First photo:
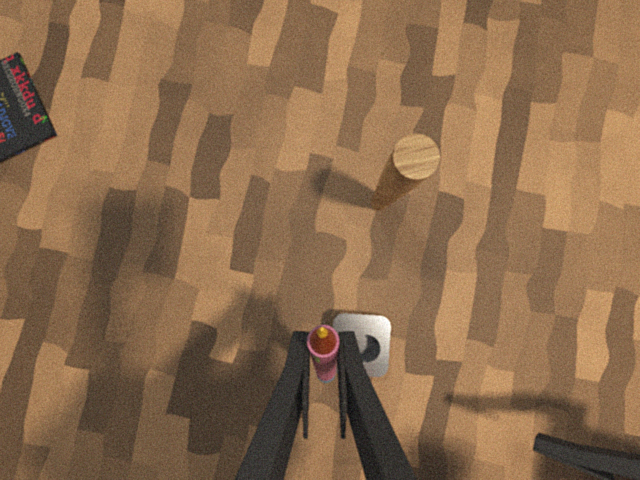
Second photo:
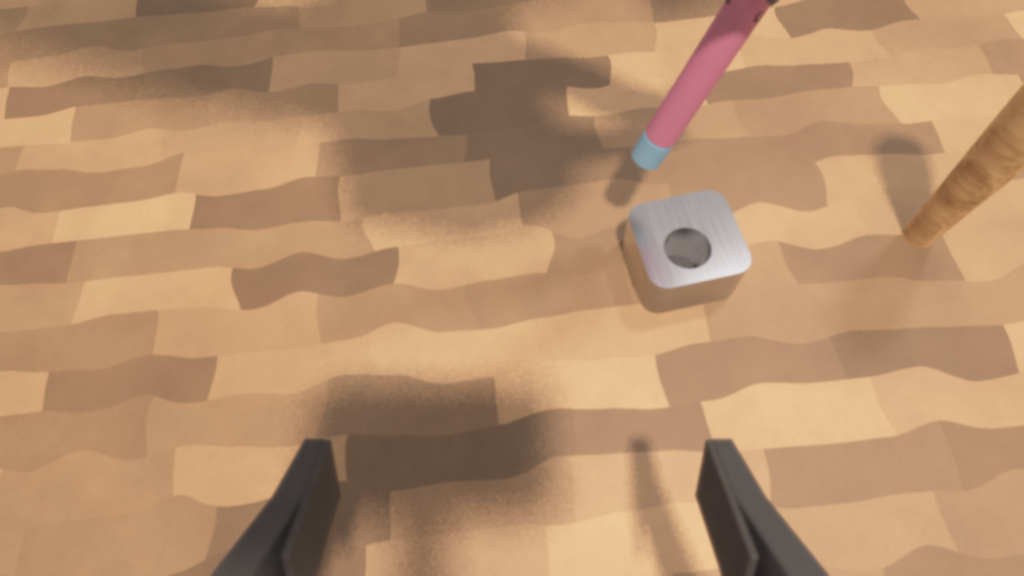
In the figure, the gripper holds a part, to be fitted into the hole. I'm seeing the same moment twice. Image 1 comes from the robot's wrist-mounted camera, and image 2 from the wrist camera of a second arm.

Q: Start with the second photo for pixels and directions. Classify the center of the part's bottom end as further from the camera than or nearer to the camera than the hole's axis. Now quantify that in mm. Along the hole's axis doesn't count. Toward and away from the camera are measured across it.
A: further, 15.7 mm
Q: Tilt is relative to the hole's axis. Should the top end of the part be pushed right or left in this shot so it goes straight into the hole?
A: Left.
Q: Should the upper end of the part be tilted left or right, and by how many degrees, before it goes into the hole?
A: Left, 16 degrees
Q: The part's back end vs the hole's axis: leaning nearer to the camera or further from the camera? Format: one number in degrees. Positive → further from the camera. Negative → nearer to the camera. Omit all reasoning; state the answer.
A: +13
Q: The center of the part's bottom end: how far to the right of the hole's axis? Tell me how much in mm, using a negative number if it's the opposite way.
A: -22.9
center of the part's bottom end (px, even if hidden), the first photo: (325, 372)
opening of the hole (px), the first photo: (367, 348)
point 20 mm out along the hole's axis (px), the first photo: (371, 355)
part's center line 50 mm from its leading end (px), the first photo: (324, 360)
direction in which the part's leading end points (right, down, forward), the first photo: [0.02, 0.42, 0.91]
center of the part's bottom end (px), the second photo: (644, 159)
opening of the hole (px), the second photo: (687, 247)
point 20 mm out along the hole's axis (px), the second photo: (699, 217)
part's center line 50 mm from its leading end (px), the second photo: (724, 38)
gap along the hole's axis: 22.4 mm
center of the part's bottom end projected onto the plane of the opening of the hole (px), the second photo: (636, 196)
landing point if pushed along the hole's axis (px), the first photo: (325, 363)
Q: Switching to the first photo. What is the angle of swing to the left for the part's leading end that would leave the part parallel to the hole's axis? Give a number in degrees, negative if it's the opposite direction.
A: +1
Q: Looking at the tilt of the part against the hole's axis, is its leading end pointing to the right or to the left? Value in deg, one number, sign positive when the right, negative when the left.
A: +1
